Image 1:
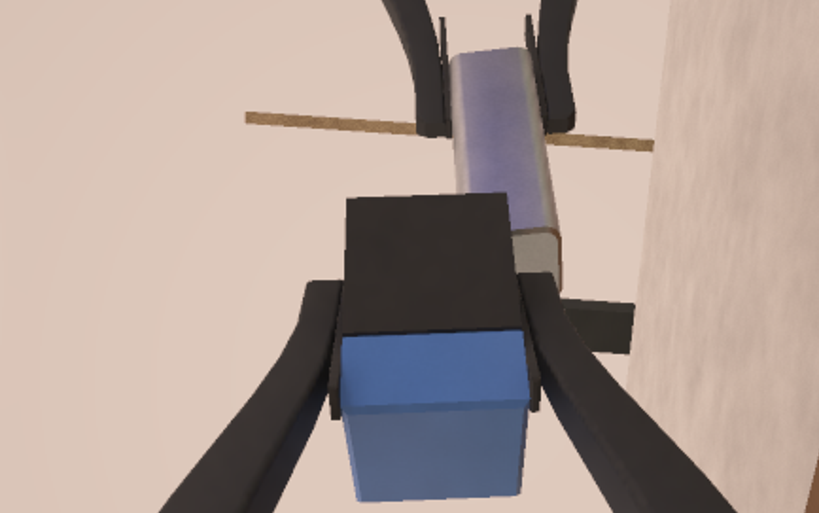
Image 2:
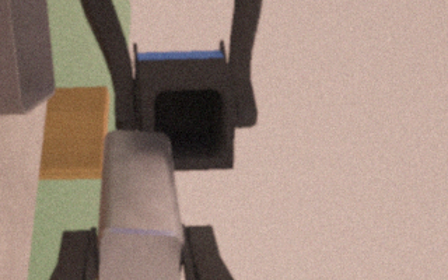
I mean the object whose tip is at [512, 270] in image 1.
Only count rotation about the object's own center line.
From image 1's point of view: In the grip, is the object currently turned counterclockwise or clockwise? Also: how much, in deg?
6° counterclockwise

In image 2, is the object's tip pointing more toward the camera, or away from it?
away

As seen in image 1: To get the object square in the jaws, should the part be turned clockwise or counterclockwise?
clockwise
